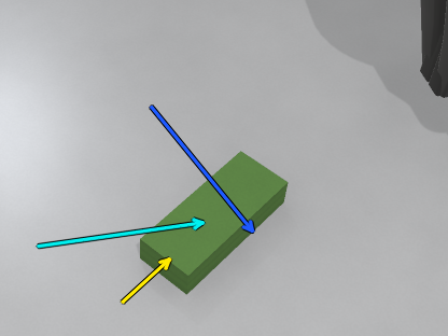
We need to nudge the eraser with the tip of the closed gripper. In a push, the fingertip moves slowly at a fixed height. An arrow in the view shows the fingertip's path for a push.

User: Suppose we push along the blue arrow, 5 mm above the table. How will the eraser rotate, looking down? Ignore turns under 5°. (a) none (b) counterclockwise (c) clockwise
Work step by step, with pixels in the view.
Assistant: The push goes from [151, 107] to [252, 231].
In the view, it goes mostly down.
The center of mass is at [214, 219].
The push's line passes right of the center of mass.
Pushing down, right of the center of mass, turns it clockwise.
Answer: c
